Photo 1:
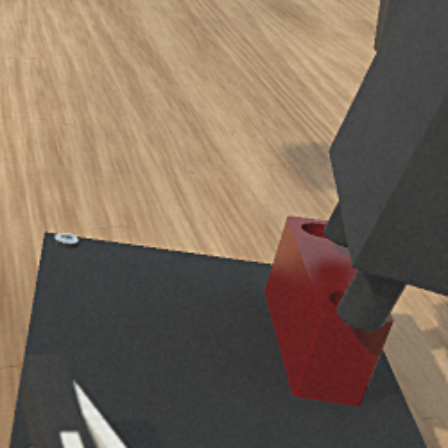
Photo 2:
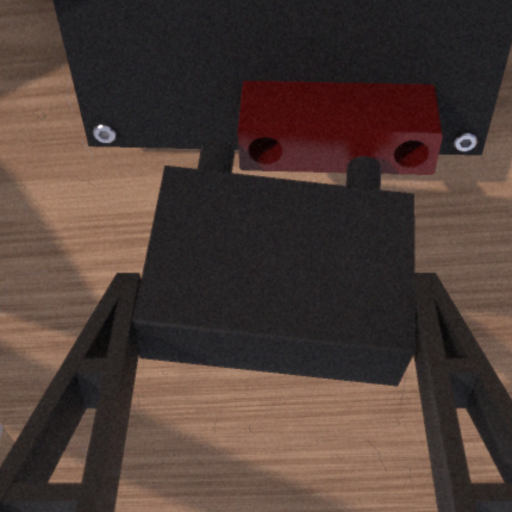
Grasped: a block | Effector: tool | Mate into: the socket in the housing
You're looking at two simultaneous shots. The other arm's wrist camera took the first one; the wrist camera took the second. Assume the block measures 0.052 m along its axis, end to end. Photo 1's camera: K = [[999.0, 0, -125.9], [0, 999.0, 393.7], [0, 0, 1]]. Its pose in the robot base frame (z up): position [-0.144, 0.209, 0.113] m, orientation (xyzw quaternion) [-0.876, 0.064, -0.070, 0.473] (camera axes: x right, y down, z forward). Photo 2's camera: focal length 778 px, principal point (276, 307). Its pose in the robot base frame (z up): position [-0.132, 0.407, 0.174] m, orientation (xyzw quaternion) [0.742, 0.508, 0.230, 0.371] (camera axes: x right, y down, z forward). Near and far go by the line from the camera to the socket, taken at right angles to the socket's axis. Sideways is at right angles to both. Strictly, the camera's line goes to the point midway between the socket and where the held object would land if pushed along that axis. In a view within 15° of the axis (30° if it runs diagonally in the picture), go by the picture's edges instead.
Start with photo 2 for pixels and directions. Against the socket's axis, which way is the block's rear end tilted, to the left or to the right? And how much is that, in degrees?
left, 3 deg

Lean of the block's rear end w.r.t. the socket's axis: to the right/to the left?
left

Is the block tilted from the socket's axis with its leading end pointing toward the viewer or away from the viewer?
toward

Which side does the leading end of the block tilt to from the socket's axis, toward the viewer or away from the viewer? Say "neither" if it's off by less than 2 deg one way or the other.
toward

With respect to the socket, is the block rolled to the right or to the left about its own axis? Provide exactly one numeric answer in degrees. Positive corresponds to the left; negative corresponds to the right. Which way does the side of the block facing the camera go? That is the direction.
-5

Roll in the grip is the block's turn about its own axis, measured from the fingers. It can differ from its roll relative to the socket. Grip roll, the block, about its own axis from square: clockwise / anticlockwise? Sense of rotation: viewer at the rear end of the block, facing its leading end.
clockwise
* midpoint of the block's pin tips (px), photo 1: (349, 277)
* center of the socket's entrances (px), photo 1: (335, 263)
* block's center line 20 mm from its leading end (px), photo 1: (401, 181)
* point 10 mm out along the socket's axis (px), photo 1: (351, 216)
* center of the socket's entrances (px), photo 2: (338, 152)
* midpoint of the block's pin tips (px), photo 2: (291, 157)
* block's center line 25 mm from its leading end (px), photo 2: (282, 245)
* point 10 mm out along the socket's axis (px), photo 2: (338, 181)
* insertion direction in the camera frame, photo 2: [0.04, -0.79, 0.62]
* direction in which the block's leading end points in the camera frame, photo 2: [0.08, -0.86, 0.51]
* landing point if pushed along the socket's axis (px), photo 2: (291, 151)
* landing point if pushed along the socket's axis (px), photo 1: (345, 287)
